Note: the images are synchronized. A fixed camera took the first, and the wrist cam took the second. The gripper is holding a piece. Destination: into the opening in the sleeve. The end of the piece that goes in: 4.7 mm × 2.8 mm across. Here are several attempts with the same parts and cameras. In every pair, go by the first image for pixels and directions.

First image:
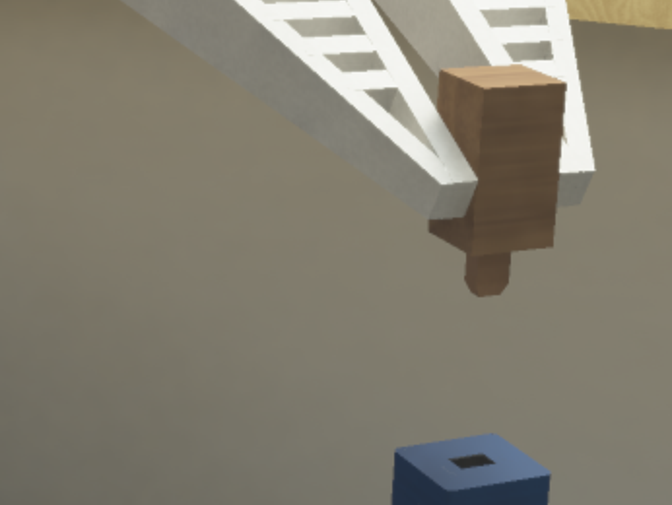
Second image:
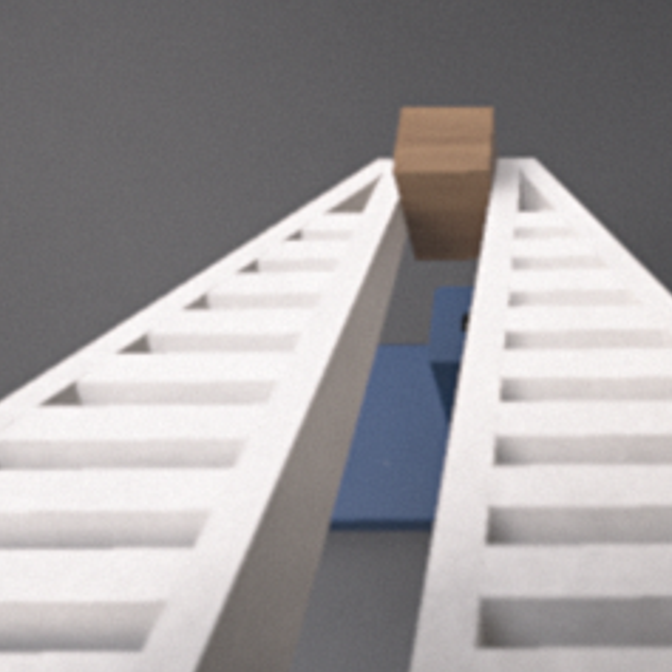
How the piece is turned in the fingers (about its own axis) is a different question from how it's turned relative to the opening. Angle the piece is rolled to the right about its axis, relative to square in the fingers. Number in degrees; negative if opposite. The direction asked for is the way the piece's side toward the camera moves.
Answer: 0
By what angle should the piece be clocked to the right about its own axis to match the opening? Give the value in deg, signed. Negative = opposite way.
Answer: 0
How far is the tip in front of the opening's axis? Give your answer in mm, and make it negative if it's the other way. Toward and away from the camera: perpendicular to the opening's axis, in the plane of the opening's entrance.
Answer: 0.0
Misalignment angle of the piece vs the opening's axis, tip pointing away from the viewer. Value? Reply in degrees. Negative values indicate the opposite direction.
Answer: 0

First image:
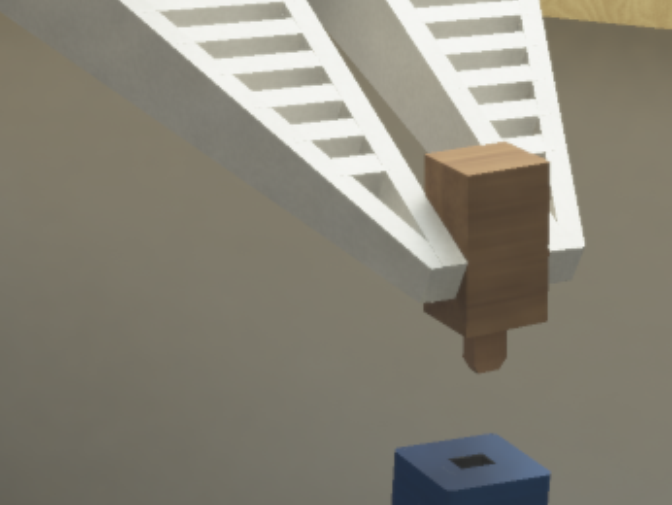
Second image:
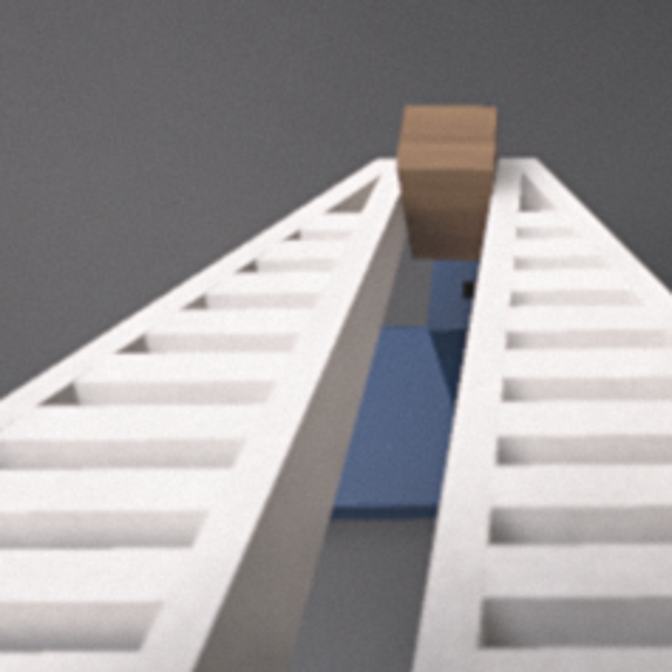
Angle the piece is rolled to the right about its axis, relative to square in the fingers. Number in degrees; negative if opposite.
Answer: 0
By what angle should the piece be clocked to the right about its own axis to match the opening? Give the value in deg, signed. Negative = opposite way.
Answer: 0
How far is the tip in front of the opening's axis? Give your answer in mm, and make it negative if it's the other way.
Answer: -1.6
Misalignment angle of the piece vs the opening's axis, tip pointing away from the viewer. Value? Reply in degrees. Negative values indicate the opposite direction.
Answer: 2

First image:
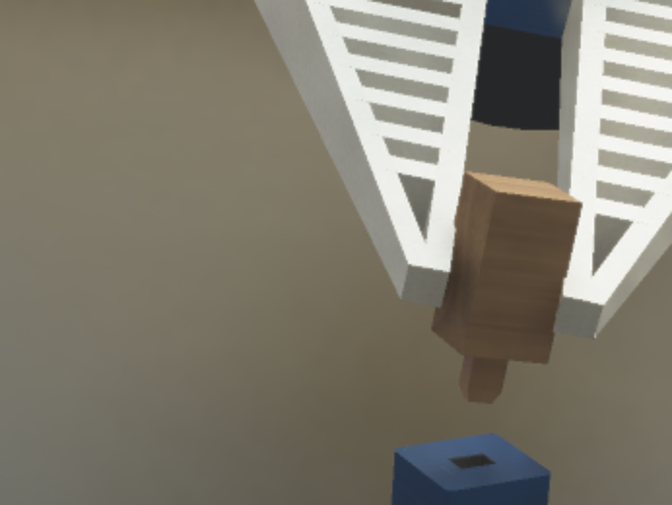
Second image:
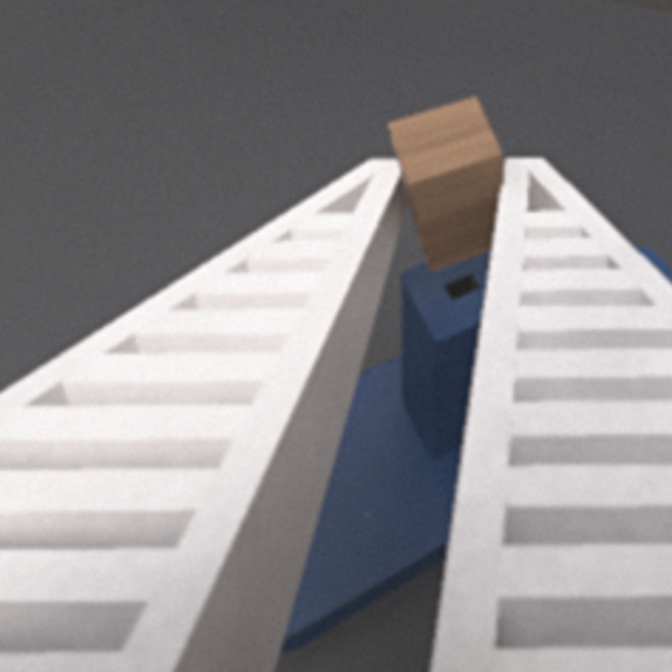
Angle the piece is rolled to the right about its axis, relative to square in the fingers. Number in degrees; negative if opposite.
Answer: 22
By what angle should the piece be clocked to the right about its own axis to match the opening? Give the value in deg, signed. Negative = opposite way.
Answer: 10
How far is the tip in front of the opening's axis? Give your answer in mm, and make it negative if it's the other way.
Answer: 0.1
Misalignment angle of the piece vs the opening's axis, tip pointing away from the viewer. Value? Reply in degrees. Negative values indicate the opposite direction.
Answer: -6

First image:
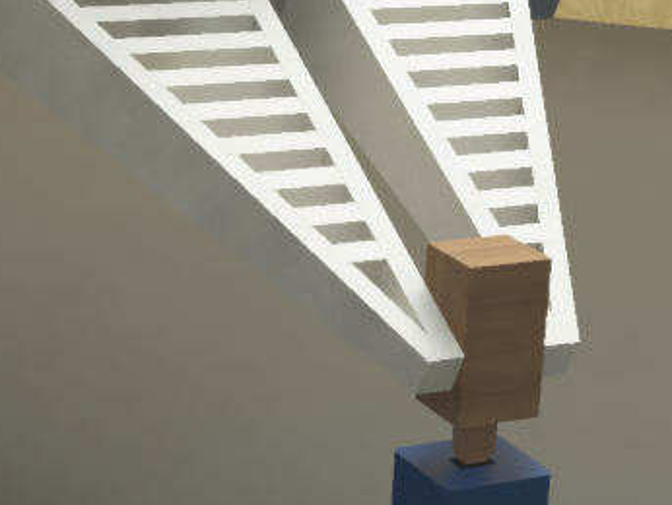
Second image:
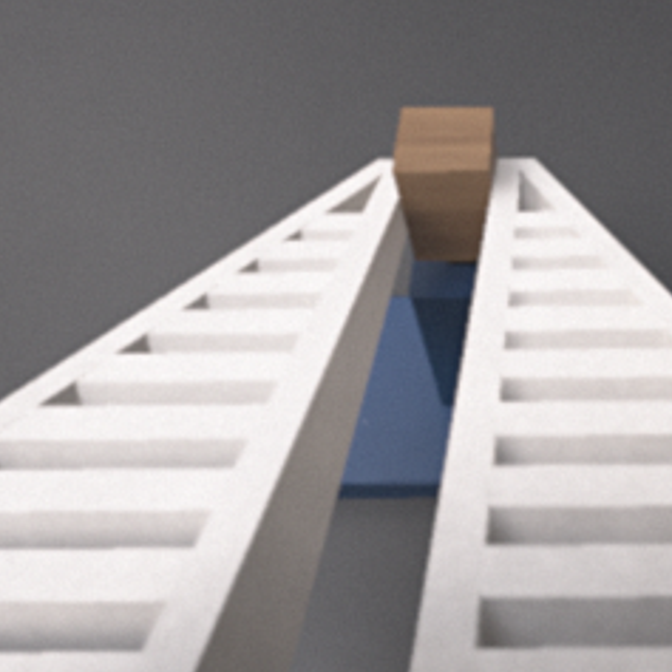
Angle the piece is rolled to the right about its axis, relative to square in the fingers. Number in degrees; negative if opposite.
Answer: 0
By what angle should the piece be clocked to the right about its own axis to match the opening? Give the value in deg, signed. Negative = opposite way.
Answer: 0
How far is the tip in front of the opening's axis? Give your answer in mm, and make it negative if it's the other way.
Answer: 0.0
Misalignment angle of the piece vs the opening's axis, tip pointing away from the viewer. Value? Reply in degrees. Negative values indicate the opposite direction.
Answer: 0
